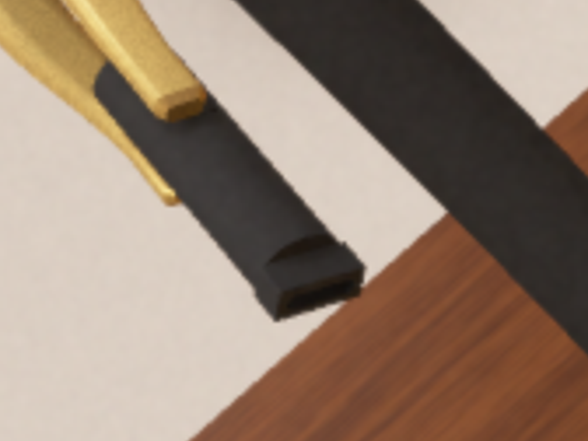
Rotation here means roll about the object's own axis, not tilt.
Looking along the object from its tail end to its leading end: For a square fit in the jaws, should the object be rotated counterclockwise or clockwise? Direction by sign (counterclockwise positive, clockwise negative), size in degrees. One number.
-8.9
